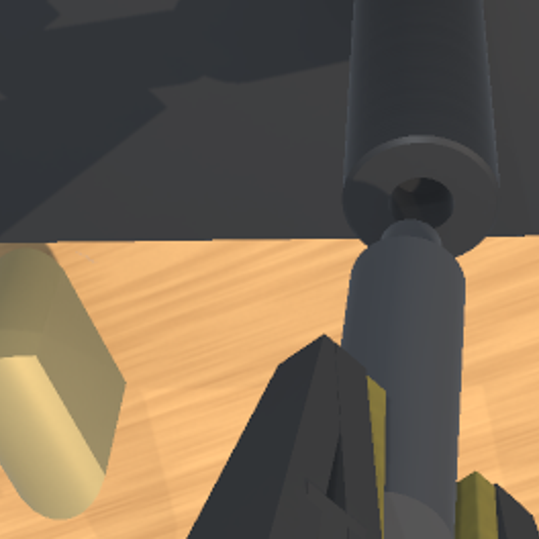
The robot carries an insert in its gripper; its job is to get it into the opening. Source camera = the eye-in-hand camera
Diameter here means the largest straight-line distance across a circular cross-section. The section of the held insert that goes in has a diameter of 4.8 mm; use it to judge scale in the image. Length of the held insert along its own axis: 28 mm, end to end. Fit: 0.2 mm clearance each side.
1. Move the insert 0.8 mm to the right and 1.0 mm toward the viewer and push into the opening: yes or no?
No. Tilt the insert's back end 4° to the right, pivoting on its tip. Then make that move, and guide it straight in.
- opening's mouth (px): [421, 204]
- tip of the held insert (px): [411, 243]
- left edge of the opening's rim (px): [388, 204]
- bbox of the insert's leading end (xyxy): [380, 218, 442, 268]
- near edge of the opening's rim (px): [421, 177]
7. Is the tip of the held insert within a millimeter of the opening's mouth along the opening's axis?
no
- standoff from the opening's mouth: 3.5 mm
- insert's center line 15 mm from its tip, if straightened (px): [412, 389]
